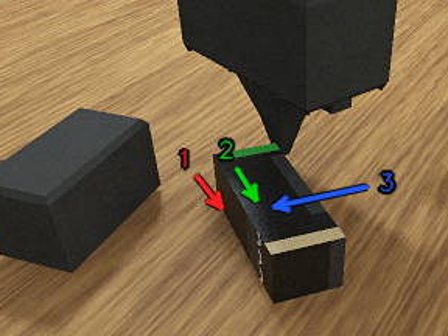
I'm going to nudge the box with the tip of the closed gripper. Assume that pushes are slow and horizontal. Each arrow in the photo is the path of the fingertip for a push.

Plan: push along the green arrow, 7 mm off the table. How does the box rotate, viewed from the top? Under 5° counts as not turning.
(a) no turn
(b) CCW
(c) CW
a
